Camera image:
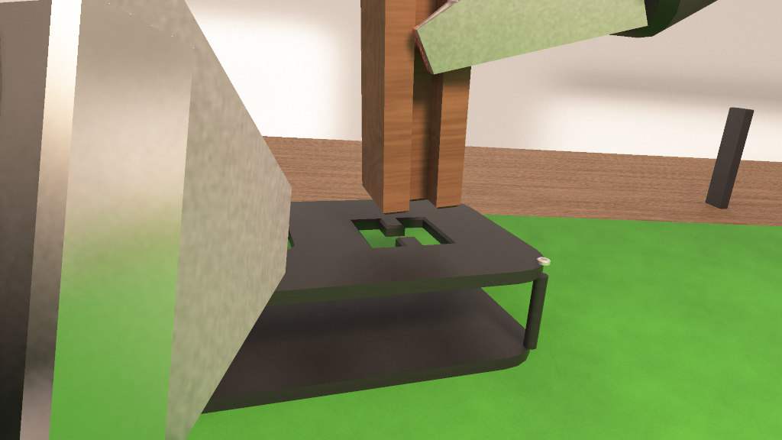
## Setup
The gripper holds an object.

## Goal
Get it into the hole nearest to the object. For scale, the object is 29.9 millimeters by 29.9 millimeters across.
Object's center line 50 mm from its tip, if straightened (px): [418, 63]
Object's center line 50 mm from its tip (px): [413, 63]
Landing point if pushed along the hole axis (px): [406, 234]
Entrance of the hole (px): [400, 230]
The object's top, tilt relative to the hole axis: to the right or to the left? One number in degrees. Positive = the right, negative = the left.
-2.2
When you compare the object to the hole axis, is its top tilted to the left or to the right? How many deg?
Left, 2.2 deg
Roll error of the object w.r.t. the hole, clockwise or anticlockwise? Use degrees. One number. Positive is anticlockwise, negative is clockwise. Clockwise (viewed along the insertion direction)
0.0
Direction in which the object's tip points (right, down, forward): [-0.01, 0.91, 0.41]
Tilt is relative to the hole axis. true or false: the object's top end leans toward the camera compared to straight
true
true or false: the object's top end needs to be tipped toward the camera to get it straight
false
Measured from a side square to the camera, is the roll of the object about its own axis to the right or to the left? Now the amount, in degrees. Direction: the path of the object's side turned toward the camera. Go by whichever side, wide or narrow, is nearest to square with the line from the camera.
Right, 20.0 deg
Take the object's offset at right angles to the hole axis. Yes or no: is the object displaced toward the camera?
Yes
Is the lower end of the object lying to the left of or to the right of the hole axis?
Right
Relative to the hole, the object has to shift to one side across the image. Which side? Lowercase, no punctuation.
left
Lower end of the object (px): [409, 197]
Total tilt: 6.7 deg
